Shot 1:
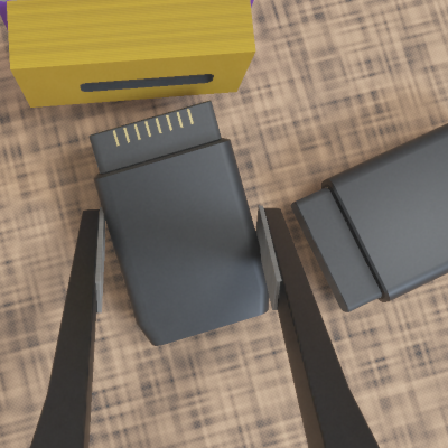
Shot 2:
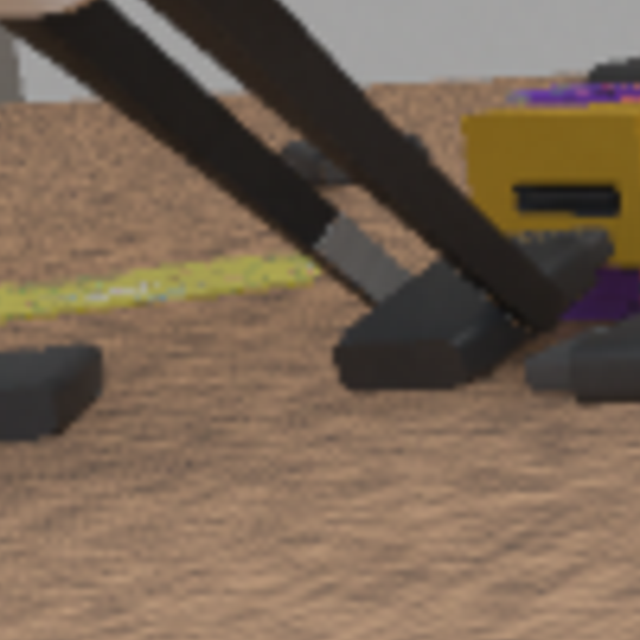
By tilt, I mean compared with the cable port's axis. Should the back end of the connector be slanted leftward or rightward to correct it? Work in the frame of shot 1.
It should be slanted leftward.
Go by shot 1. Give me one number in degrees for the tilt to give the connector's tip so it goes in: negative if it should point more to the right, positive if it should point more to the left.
-11.1°
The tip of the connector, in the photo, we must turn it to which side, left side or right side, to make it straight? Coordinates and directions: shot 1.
right
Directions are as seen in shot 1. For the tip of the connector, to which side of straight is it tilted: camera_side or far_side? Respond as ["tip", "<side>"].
["tip", "camera_side"]
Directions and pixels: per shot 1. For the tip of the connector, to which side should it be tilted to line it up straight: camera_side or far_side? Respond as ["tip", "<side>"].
["tip", "far_side"]
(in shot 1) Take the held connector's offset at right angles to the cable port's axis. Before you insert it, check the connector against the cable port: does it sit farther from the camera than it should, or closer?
Farther
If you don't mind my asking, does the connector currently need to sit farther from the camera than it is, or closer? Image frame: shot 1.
closer
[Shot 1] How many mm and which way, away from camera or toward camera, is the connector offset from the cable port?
8 mm away from the camera.
